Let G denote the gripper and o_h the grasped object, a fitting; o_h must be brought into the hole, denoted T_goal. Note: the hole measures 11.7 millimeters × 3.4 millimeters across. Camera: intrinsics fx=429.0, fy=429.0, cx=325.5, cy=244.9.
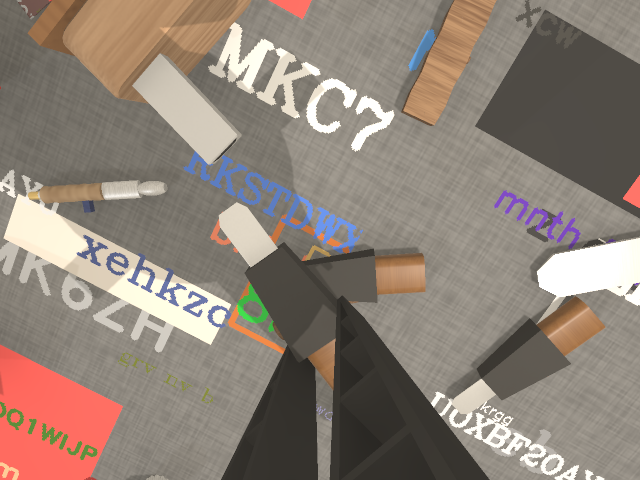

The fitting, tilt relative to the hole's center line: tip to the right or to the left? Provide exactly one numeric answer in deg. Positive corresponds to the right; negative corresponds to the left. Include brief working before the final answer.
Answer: Tip at (228, 208)
50 mm back along its center line: (317, 327)
If it were straight, that would be at (333, 315)
The difference has a component of 19.5 px to the left
At about 2.94 px/mm, that's 19.5 / 2.94 = 6.6 mm
Its back end leans asin(6.6 / 50) = 8° that way, so its tip points to the right
Answer: 8
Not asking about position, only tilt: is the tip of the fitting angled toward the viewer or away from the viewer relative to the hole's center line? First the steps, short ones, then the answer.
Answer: If it were straight, the fitting would be seen about 85° from end-on
It's seen about 88° from end-on
Its back end leans 88 - 85 = 3° away from the viewer, so its tip points toward the viewer
Answer: Toward
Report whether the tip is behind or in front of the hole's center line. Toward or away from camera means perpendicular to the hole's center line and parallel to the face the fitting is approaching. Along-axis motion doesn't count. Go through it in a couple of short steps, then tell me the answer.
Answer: Tip at (228, 208), hole at (226, 150)
Gap along the axis ≈ 15.2 mm
Pushed straight in, it lands at (194, 174)
Its miss has a component of 4.0 px toward the viewer
Scale that way ≈ 0.61 px/mm
Offset = 4.0 / 0.61 = 6.6 mm
Answer: In front
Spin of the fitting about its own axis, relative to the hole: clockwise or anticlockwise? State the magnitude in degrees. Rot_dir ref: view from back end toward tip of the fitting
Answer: Clockwise, 6°
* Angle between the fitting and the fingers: 91°
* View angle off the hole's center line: 79°
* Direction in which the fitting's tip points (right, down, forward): [-0.58, -0.80, -0.16]
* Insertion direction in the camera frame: [-0.68, -0.72, -0.12]
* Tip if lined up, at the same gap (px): (257, 183)
